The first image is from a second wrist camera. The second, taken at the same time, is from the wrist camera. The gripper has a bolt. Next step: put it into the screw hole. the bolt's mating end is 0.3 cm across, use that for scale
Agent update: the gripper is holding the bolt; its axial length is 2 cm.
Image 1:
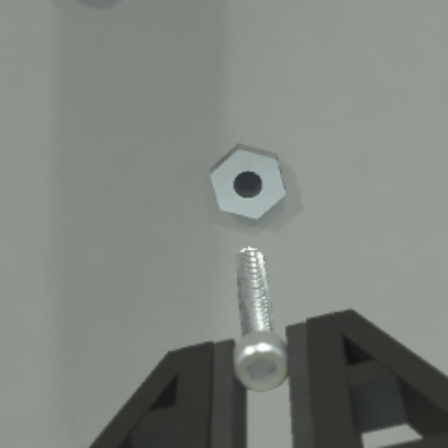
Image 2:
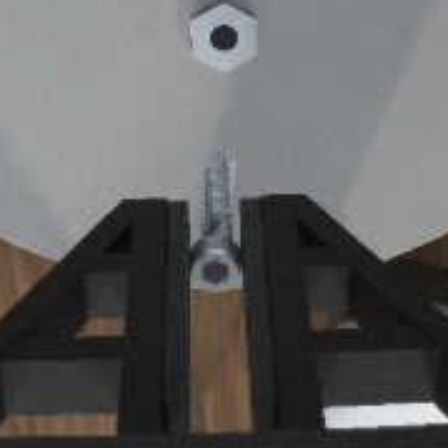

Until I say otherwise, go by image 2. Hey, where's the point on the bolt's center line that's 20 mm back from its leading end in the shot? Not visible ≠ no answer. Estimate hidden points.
(215, 270)
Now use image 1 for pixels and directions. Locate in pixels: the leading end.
(250, 260)
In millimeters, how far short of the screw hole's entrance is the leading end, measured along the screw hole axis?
25 mm
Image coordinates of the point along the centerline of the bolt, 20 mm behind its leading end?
(262, 368)
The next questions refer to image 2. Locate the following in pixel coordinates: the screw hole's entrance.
(223, 38)
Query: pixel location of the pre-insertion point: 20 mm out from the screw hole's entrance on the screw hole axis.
(228, 112)
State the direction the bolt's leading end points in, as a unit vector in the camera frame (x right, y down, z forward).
[0.03, -0.47, 0.88]
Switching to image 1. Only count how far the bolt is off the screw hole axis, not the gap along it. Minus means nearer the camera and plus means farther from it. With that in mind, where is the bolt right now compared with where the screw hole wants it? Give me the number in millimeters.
-3 mm
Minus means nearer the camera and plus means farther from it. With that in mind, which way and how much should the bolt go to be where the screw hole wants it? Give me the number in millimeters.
+3 mm
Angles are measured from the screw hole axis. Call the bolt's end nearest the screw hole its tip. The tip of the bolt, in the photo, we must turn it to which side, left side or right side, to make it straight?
right
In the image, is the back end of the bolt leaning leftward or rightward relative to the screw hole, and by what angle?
Rightward, 2.6°
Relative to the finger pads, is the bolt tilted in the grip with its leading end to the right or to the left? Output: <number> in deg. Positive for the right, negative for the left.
-2.5
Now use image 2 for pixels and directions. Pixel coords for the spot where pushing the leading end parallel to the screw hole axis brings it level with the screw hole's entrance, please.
(216, 62)
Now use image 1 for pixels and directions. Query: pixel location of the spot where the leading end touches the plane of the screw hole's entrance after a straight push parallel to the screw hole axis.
(249, 158)
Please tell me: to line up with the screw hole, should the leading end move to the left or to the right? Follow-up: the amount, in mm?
0 mm
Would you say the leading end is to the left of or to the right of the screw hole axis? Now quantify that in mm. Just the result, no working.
0 mm
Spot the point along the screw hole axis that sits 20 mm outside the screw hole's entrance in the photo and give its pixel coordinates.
(248, 264)
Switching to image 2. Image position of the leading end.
(220, 163)
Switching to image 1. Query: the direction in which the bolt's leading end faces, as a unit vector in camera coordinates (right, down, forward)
[-0.06, -0.47, 0.88]
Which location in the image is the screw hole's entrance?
(248, 184)
